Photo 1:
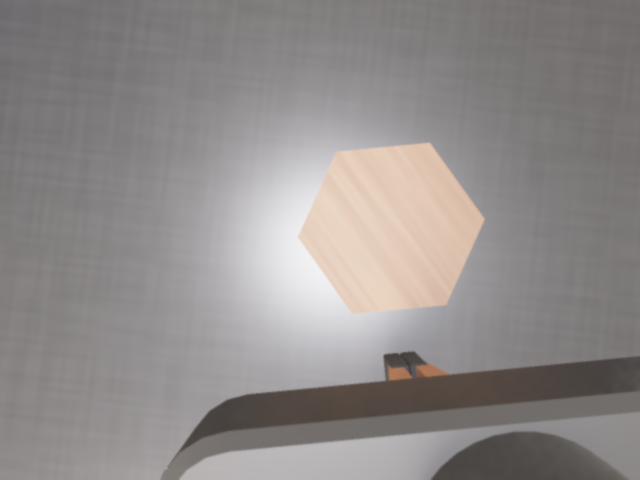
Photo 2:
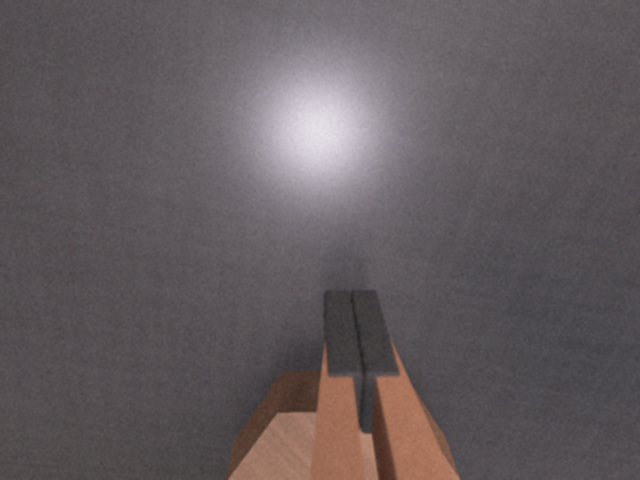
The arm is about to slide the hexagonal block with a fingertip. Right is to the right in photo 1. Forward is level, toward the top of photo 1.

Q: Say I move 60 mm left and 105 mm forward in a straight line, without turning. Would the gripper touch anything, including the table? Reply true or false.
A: true
